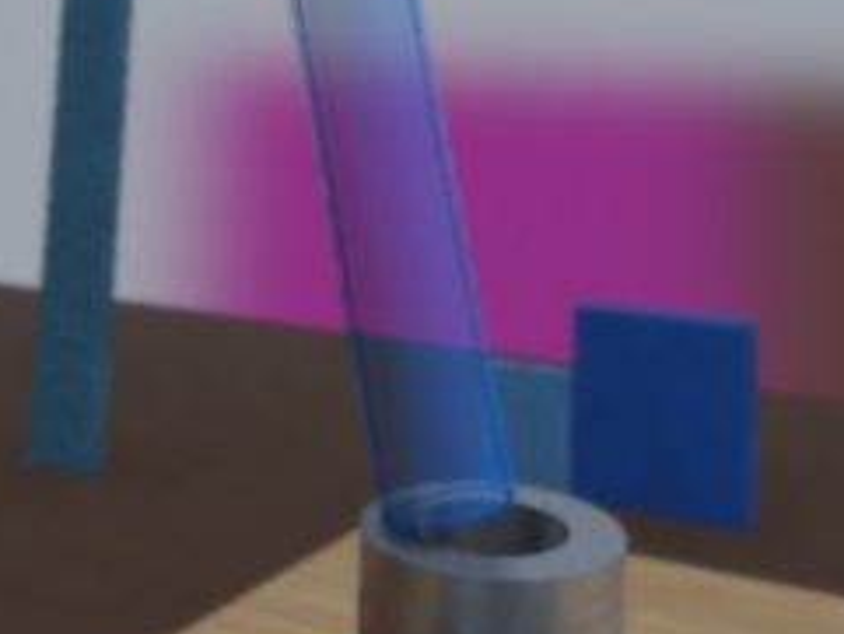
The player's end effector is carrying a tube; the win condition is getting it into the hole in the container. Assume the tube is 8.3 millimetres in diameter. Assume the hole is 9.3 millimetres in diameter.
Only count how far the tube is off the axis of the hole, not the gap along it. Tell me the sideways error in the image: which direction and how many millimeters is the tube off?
Left, 3 mm
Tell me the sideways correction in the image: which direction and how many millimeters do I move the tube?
Right, 3 mm
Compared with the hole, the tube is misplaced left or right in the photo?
Left
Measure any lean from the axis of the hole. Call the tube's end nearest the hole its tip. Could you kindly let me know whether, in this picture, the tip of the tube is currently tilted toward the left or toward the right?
The tip is tilted toward the right.
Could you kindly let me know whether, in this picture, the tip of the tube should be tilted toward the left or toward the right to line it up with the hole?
The tip should be tilted toward the left.
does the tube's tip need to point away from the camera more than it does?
yes
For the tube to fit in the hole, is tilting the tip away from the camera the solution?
Yes
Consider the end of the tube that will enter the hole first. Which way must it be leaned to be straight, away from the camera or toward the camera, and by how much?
Away from the camera, 4°
